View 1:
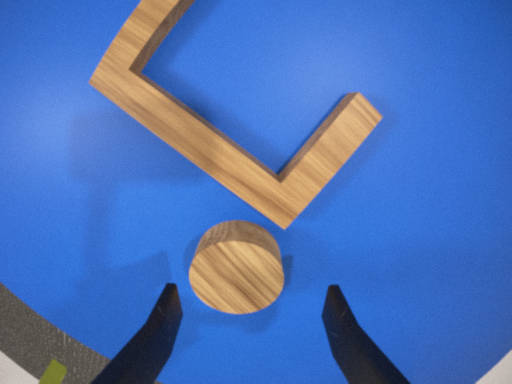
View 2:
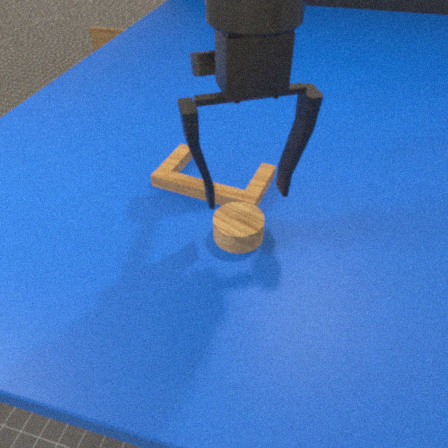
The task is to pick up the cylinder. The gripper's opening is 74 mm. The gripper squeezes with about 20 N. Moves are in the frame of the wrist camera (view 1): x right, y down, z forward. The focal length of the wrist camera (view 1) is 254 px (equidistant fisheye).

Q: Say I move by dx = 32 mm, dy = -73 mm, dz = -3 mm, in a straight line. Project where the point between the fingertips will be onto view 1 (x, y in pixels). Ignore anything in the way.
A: [320, 155]

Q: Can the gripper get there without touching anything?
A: Yes.
